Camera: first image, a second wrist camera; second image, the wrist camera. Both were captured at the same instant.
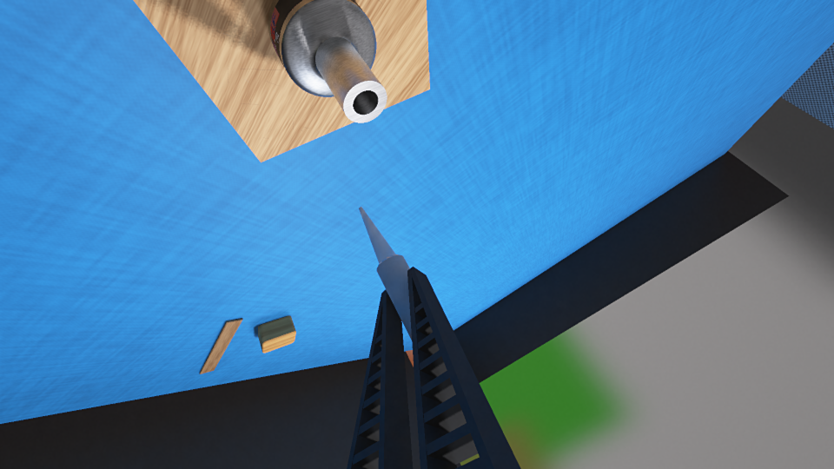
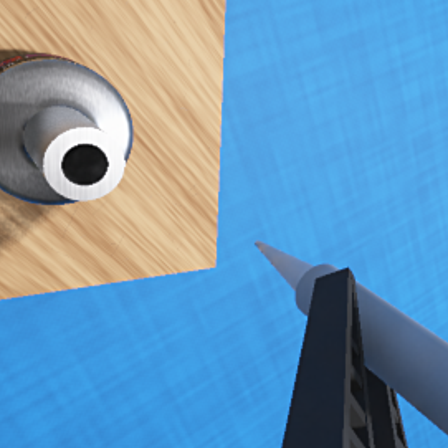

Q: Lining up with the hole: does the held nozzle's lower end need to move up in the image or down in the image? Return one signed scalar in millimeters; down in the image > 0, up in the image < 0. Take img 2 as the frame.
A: -22.1

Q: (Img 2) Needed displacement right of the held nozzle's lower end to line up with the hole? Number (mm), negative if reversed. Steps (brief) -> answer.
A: Tip at (257, 243), hole at (85, 164)
Gap along the axis ≈ 15.3 mm
Pushed straight in, it lands at (232, 223)
Its miss has a component of 137.4 px right
Scale that way ≈ 4.2 px/mm
Offset = 137.4 / 4.2 = 32.7 mm
=> -32.7

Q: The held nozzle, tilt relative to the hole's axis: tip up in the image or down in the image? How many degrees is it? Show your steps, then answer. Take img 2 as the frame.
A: Tip at (257, 243)
50 mm back along its center line: (378, 334)
If it were straight, that would be at (378, 334)
The difference has a component of 0.0 px up in the image
At about 4.74 px/mm, that's 0.0 / 4.74 = 0.0 mm
Its tail end leans asin(0.0 / 50) = 0° that way
=> 0°

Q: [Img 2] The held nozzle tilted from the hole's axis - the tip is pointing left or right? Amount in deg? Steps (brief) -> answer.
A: Tip at (257, 243)
50 mm back along its center line: (378, 334)
If it were straight, that would be at (378, 334)
The difference has a component of 0.0 px left
At about 4.78 px/mm, that's 0.0 / 4.78 = 0.0 mm
Its tail end leans asin(0.0 / 50) = 0° that way
=> 0°
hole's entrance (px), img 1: (365, 103)
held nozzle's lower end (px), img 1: (360, 208)
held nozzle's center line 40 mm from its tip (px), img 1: (403, 287)
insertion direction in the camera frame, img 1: [-0.47, -0.77, 0.44]
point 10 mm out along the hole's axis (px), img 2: (96, 175)
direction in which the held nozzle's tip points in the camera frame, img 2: [-0.59, -0.28, 0.76]
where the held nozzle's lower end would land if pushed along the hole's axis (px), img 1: (346, 182)

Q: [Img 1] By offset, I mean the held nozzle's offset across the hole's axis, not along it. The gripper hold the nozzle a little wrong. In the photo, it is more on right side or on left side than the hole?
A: Left side
